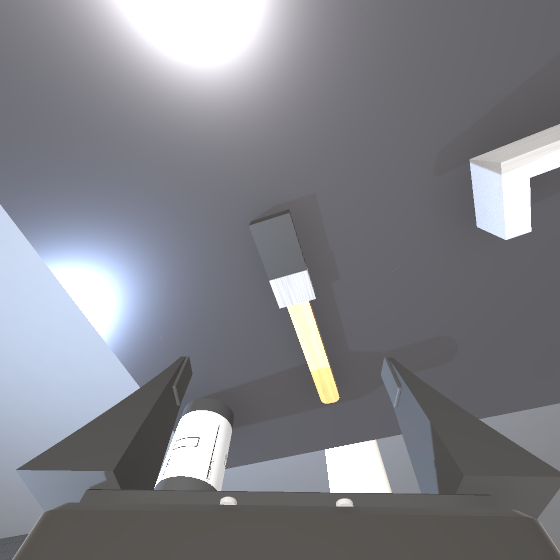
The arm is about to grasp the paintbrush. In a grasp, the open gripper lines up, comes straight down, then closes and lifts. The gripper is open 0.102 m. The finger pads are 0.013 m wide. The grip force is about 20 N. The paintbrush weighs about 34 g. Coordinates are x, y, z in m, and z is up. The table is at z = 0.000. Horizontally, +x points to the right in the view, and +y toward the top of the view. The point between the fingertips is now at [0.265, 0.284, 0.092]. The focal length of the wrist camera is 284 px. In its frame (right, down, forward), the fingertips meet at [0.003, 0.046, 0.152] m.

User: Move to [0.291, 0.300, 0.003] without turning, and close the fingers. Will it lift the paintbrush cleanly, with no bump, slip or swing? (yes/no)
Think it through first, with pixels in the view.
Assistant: Open fingertips: [254, 271] and [383, 270]
Their height above the table: 0.003 m
Way in: clear.
The fingers overlap it by 0.010 m from their tips.
Width at the pads: 0.031 m
Once gripped, the pads press on it about 5° from head-on.
Weight: about 34 g
Center of mass: [301, 311], 0.038 m horizontally from the middle of where it's gripped
The pads can hold that.
Answer: yes

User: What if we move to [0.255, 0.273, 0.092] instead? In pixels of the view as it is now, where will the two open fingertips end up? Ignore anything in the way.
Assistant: [175, 379] and [359, 380]

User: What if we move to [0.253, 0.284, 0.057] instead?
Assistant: [188, 325] and [346, 326]

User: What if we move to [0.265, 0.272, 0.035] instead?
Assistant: [216, 322] and [355, 322]

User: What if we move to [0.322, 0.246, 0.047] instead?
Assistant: [293, 362] and [432, 362]
